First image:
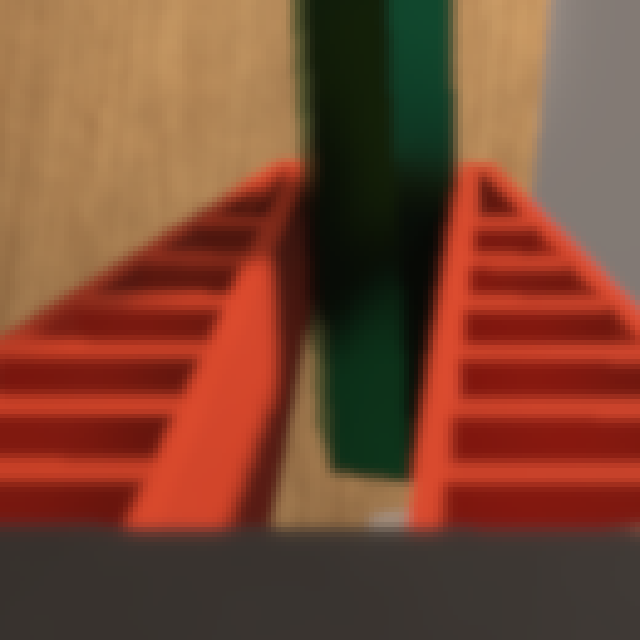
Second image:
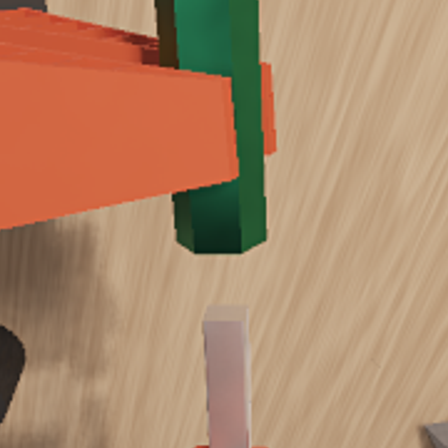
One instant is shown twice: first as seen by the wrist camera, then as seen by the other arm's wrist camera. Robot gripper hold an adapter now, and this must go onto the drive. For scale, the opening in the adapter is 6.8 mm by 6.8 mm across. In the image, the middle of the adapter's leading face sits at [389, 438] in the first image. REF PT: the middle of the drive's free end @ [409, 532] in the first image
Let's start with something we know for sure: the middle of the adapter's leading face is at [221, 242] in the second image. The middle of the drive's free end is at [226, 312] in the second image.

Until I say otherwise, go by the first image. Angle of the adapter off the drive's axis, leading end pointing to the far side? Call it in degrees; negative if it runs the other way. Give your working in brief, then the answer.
Leading end at [389, 438]
30 mm back along its center line: [376, 123]
If it were straight, that would be at [374, 118]
The difference has a component of 4.1 px to the near side
At about 5.14 px/mm, that's 4.1 / 5.14 = 0.8 mm
Its tail end leans asin(0.8 / 30) = 2° that way, so its leading end points to the far side
Final answer: 2

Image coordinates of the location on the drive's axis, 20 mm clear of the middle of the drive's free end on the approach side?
[400, 336]

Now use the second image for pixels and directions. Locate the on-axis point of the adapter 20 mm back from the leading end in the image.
[212, 101]

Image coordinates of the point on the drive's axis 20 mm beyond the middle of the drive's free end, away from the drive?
[221, 180]

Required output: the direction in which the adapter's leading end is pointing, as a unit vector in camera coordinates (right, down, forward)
[0.02, 0.91, 0.42]

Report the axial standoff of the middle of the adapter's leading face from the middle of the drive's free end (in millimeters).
10.5

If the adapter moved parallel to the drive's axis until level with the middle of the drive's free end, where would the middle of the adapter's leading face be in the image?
[224, 308]

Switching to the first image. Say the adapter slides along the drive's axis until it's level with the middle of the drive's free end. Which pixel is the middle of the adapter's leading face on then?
[394, 539]

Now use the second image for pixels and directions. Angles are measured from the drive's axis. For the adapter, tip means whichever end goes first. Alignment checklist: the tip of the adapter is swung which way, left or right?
right

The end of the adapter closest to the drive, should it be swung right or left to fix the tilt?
It should be swung left.
